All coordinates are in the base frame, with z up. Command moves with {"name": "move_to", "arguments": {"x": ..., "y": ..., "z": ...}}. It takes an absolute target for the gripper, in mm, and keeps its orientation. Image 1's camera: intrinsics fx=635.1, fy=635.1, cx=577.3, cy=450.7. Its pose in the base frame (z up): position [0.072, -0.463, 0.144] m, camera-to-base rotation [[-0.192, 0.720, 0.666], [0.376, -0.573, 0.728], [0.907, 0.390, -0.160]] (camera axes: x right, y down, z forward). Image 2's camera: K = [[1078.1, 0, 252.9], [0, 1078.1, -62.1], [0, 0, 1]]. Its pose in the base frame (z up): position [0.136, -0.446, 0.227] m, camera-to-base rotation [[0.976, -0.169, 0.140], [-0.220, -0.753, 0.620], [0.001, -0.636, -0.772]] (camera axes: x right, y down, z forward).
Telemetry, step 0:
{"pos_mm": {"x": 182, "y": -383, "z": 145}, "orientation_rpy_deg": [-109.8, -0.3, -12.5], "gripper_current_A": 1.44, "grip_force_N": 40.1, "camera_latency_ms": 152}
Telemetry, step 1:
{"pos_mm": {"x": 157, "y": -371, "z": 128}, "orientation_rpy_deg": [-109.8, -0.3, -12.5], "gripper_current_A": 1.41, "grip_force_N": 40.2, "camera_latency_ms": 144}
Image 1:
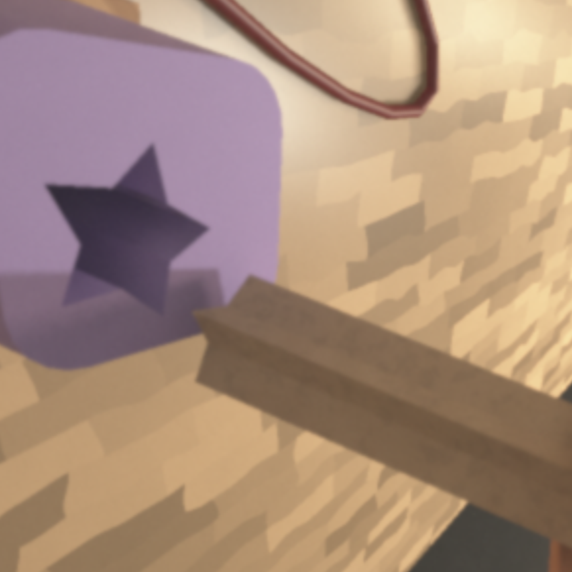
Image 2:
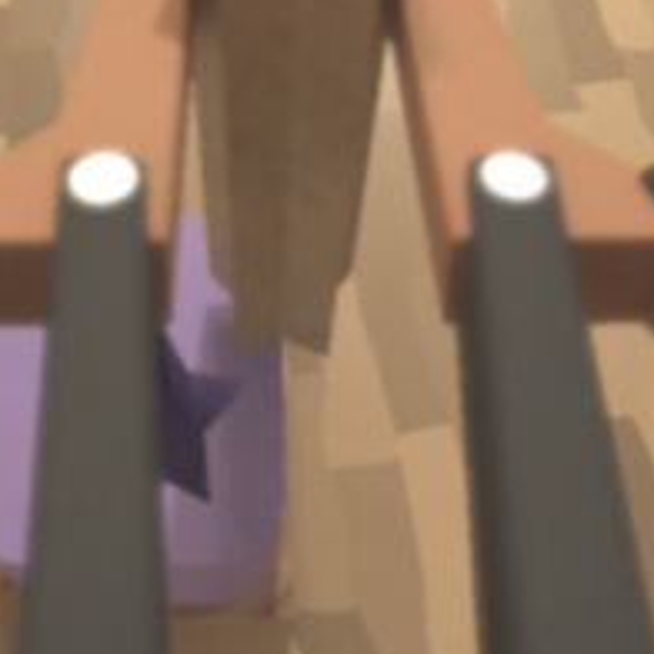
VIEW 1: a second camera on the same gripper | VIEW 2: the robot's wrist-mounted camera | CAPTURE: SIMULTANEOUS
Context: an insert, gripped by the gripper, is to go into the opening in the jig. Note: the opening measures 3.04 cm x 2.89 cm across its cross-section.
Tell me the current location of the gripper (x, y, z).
{"x": 157, "y": -371, "z": 128}
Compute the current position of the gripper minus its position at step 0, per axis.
{"x": -25, "y": 12, "z": -17}
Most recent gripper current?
1.41 A
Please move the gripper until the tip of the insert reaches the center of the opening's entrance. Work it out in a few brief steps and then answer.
Now at {"x": 157, "y": -371, "z": 128}
Move by {"x": -24, "y": -13, "z": -4}
x: 157 - 24 = 133
y: -371 - 13 = -384
z: 128 - 4 = 124
So: {"name": "move_to", "arguments": {"x": 133, "y": -384, "z": 124}}
